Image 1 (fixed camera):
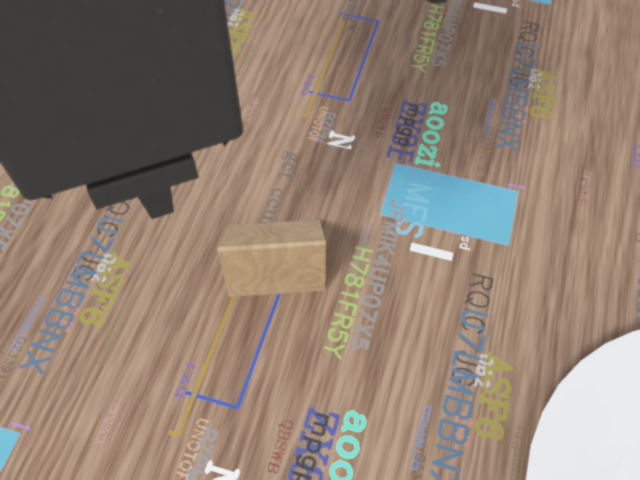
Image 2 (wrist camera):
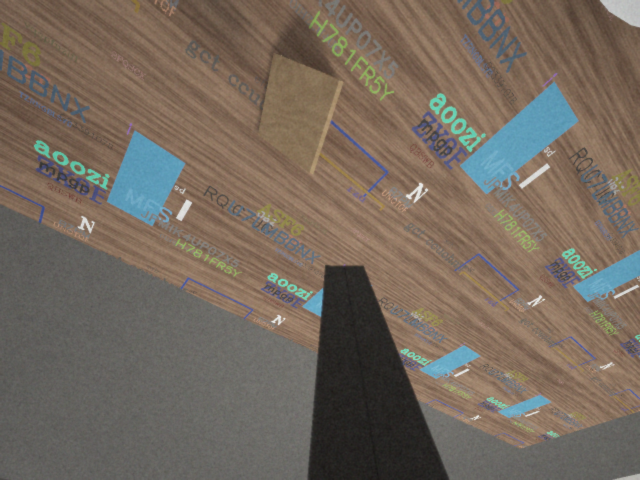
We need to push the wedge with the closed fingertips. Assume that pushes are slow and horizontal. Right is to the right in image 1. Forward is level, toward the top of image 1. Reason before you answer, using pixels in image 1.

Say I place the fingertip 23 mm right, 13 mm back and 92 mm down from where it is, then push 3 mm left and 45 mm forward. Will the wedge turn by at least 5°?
Center of mass: (274, 253)
Path: (254, 351) to (252, 259)
Looking along the push, its line passes 10 mm left of the center of mass.
Pushing on the left turns it clockwise.
Answer: Yes.
